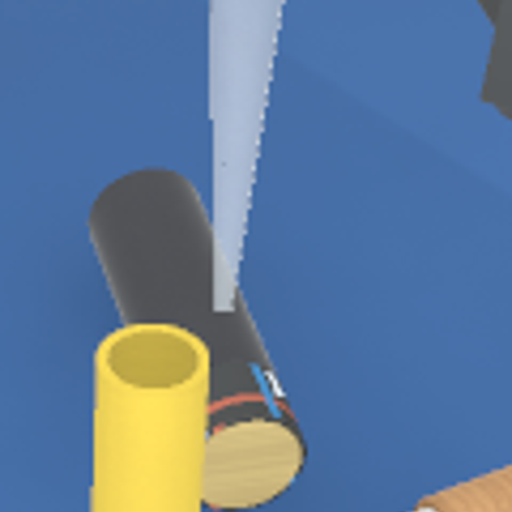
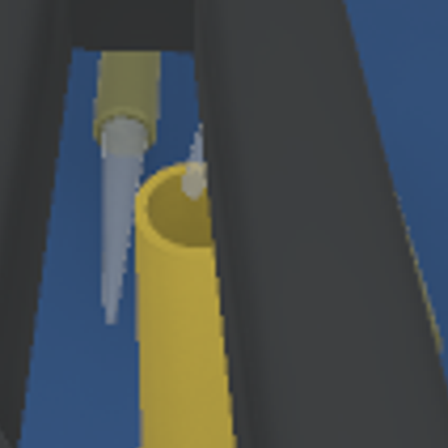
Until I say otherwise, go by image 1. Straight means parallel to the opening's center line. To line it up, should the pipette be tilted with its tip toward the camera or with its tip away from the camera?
Tilt it 21° with its tip away from the camera.
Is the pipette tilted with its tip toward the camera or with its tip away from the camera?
It's tilted 21° with its tip toward the camera.
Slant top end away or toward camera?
toward
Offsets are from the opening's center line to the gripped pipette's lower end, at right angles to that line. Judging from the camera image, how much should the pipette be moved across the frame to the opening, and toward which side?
7 mm toward the left
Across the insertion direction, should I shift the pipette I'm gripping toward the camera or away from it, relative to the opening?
I should shift it away from the camera.
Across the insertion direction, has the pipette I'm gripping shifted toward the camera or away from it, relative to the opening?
It has shifted toward the camera.
